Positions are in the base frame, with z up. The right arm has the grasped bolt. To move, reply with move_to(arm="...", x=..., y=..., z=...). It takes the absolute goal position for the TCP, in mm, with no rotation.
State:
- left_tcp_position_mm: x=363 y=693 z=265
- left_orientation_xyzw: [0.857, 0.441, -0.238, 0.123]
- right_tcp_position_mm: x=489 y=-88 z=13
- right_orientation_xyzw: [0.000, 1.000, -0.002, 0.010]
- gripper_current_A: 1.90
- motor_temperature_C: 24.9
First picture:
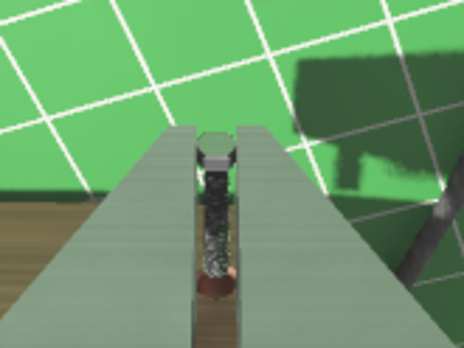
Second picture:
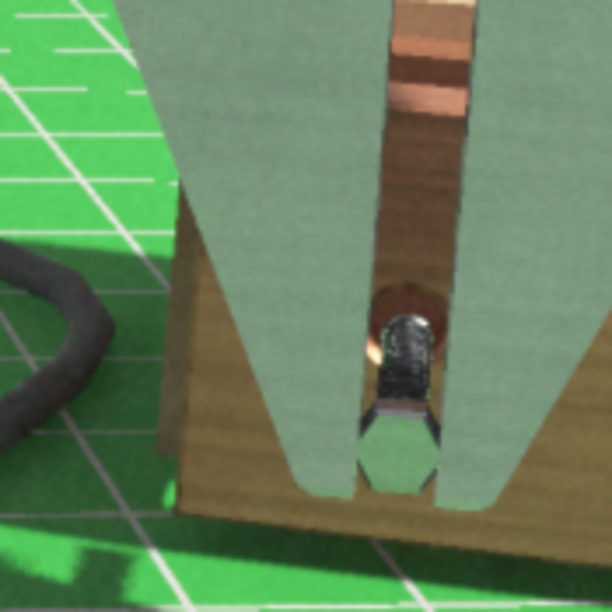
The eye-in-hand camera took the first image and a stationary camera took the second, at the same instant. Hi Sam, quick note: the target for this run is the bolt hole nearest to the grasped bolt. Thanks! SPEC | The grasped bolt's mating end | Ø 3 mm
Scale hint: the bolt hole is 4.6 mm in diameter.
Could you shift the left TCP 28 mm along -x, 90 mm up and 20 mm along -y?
move_to(arm="left", x=335, y=673, z=355)
